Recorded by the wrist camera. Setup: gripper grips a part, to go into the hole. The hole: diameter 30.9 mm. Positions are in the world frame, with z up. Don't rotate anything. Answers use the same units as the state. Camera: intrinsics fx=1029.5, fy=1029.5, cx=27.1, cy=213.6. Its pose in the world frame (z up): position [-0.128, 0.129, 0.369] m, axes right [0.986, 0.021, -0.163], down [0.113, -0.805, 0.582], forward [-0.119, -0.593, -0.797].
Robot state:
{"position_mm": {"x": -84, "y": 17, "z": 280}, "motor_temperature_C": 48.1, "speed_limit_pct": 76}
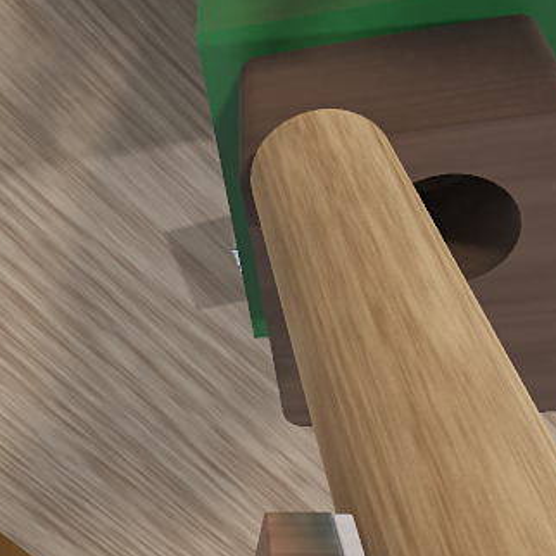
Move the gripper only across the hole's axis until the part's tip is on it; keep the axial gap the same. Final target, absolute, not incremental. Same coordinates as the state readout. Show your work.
Now at {"x": -84, "y": 17, "z": 280}
Move by {"x": 30, "y": -13, "z": 0}
x: -84 + 30 = -54
y: 17 - 13 = 4
z: 280 + 0 = 280
=> {"x": -54, "y": 4, "z": 280}

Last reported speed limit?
76%
